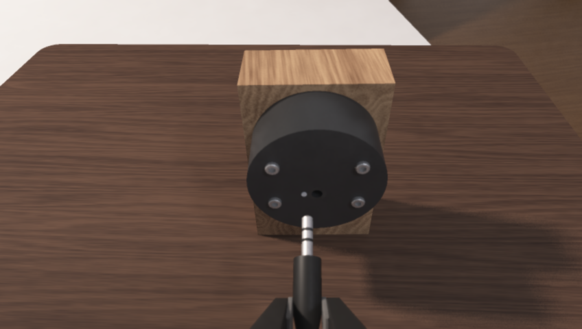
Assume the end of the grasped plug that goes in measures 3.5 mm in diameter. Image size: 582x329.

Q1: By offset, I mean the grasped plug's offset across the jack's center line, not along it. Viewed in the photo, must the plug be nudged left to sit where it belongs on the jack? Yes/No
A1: No
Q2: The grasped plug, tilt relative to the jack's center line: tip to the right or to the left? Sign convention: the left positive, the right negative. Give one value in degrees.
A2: -2
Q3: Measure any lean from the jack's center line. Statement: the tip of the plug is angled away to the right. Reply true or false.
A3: true
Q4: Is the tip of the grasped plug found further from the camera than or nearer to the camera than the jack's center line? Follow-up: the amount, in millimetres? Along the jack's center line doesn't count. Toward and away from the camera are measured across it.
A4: 10 mm nearer
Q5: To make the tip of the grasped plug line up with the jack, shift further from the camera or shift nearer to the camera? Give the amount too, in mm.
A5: 10 mm further
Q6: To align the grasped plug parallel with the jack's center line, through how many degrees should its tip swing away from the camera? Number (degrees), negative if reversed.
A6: +17
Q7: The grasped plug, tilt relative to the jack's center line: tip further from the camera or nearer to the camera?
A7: Nearer
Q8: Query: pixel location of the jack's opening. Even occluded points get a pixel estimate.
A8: [316, 193]
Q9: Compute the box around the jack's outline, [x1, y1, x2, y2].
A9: [311, 190, 322, 197]
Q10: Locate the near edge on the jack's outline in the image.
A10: [316, 190]
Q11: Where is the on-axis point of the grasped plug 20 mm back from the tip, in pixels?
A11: [307, 278]
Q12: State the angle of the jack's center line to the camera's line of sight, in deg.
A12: 47
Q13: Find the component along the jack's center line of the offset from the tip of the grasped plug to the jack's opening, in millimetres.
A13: 20
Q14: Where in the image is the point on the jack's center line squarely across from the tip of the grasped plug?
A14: [318, 235]
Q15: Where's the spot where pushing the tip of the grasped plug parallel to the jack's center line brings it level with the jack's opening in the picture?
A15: [306, 174]
